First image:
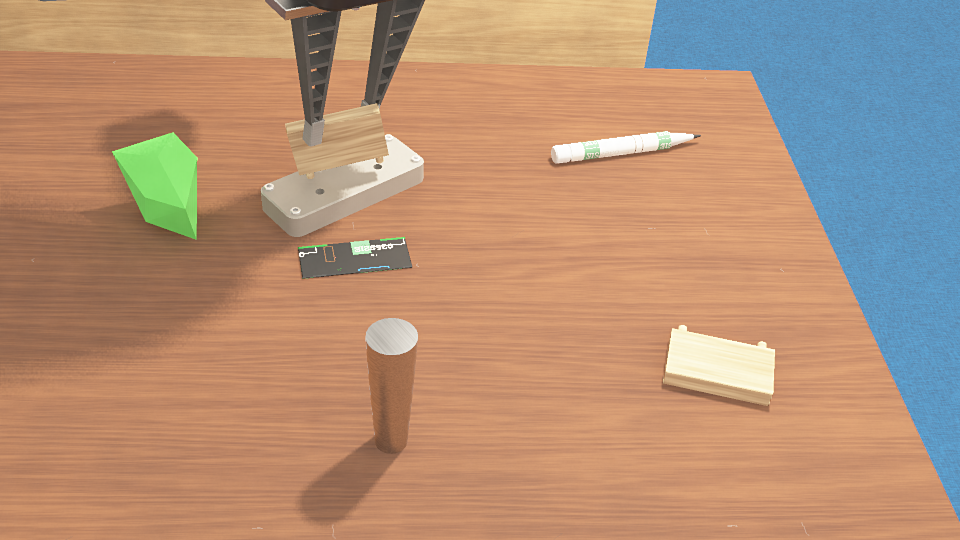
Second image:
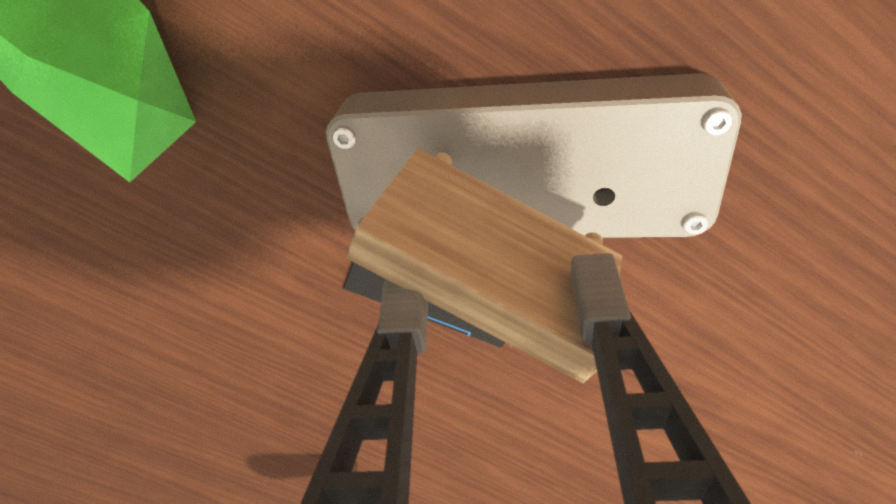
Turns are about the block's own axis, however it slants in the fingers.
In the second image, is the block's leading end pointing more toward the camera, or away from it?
away
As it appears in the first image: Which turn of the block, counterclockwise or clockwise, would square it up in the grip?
counterclockwise
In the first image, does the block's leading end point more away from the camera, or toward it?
away
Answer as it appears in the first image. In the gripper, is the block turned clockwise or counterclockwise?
clockwise
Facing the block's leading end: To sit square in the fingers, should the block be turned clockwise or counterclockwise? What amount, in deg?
clockwise, 28°
